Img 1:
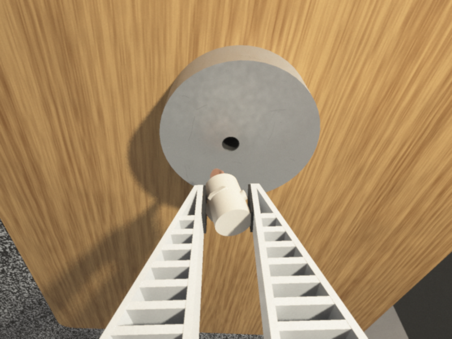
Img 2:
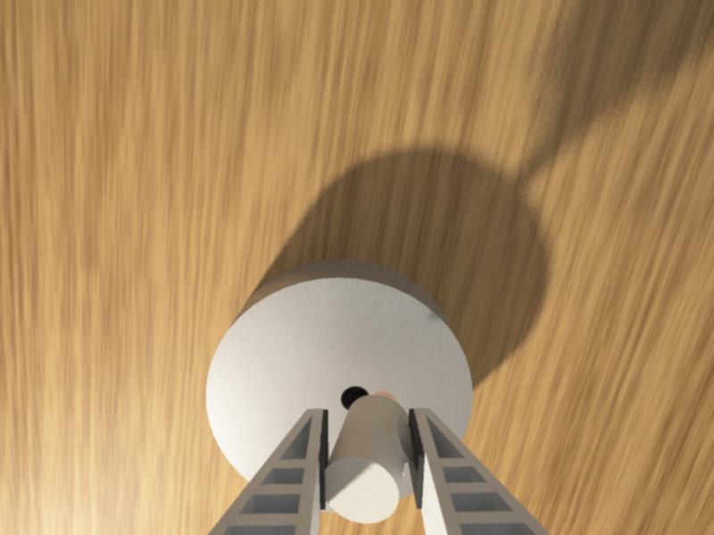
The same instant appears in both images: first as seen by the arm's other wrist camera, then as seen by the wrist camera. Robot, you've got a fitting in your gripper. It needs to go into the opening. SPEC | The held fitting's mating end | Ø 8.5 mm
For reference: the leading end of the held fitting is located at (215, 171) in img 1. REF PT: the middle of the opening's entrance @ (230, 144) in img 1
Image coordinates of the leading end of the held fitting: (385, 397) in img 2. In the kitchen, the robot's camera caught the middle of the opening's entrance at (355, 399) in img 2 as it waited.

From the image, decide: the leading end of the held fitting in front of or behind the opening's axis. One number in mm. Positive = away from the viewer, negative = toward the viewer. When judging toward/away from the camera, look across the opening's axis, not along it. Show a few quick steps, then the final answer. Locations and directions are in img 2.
Img 2: tip at (385, 397), opening at (355, 399)
Img 1: tip at (215, 171), opening at (230, 144)
Let g be the gap along the axis, d the offset away from img 2's camera, and s the offset to the right in img 2
s ≈ 9.7 mm
In img 2 it looks -0.2 mm out along the axis: 0.53 g + 0.84 d - 0.05 s = -0.2
In img 1 it looks 15.4 mm out along the axis: 0.56 g - 0.82 d + 0.04 s = 15.4
Solving: g = 14.2 mm, d = -8.6 mm
Answer: -8.6
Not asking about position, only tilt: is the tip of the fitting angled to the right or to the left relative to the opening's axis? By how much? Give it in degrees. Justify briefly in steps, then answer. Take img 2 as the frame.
Tip at (385, 397)
30 mm back along its center line: (366, 463)
If it were straight, that would be at (394, 464)
The difference has a component of 27.6 px to the left
At about 4.03 px/mm, that's 27.6 / 4.03 = 6.8 mm
Its tail end leans asin(6.8 / 30) = 13° that way, so its tip points to the right
Answer: right, 13°
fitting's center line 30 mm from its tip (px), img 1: (229, 209)
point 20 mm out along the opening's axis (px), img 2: (356, 435)
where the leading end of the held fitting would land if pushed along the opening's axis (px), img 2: (381, 375)
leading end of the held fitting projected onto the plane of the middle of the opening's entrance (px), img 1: (216, 157)
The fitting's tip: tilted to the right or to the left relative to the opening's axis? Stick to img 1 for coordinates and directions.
left
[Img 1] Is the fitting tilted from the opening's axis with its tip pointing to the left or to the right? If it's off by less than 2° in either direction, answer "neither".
left
